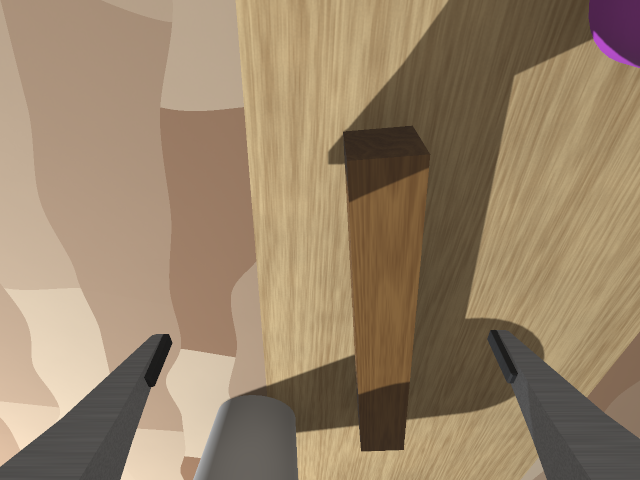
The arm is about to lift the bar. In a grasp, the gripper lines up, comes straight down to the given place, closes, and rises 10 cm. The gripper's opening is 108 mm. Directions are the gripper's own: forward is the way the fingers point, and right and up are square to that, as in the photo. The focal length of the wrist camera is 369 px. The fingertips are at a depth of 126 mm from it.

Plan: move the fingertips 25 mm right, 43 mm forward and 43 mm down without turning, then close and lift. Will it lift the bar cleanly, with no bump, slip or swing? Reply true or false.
true

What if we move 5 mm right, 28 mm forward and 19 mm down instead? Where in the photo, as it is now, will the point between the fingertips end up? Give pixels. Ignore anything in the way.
(339, 313)

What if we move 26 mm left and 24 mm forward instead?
(262, 288)

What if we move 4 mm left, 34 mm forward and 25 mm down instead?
(319, 313)
